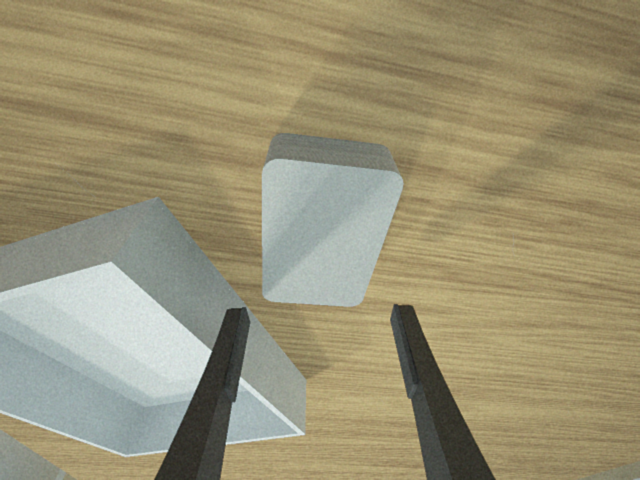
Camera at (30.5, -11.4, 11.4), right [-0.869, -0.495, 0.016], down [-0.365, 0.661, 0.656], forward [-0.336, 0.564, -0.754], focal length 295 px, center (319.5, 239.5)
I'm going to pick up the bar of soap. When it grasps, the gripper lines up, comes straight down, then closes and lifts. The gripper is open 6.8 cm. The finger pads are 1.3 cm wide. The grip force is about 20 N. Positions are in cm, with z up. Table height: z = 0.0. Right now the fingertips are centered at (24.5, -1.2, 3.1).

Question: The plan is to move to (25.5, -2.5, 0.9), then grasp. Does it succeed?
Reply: Yes.

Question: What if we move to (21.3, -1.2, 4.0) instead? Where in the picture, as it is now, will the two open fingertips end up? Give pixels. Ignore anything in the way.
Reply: (307, 348) and (446, 345)

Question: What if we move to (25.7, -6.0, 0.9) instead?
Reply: (270, 204) and (431, 201)

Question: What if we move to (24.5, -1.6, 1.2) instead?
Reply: (257, 279) and (389, 276)

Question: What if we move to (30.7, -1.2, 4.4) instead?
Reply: (82, 298) and (266, 295)
